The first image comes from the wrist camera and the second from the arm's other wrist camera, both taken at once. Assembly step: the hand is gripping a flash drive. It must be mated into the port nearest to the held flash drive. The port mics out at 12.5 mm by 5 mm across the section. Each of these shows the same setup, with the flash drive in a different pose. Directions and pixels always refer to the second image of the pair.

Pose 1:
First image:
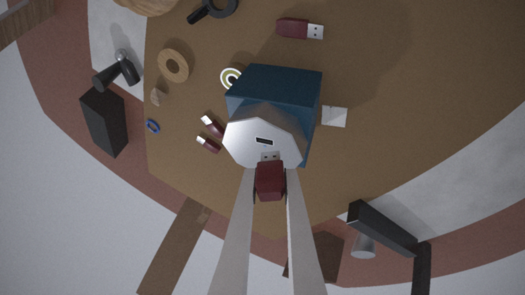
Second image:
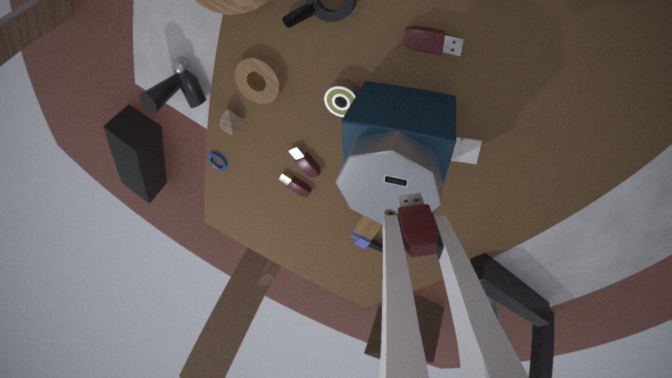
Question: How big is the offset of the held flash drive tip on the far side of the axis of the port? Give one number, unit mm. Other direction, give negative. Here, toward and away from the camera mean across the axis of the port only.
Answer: -5.0

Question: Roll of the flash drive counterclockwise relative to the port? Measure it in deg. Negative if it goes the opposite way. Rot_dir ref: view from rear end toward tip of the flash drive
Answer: 8

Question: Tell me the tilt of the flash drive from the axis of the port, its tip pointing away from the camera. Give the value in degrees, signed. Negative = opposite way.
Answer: 14
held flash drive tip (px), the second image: x=409, y=197

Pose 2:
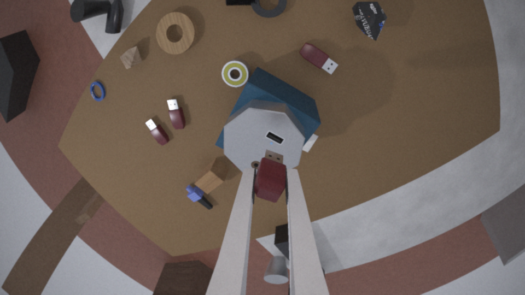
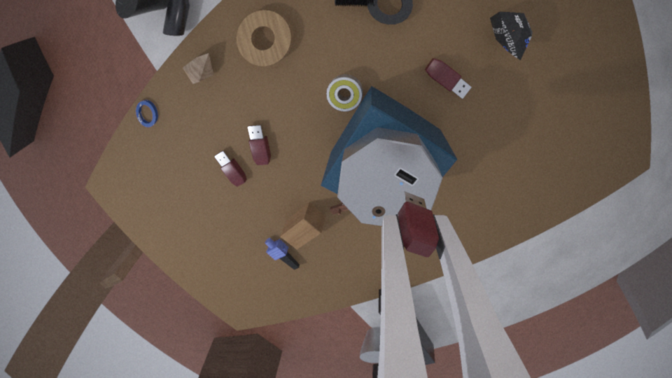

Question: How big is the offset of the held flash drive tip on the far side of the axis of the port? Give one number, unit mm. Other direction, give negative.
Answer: -1.1

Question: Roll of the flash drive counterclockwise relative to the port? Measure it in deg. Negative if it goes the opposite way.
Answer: 9

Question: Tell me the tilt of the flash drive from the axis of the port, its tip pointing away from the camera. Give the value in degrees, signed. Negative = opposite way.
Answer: 0
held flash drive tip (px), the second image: x=412, y=198
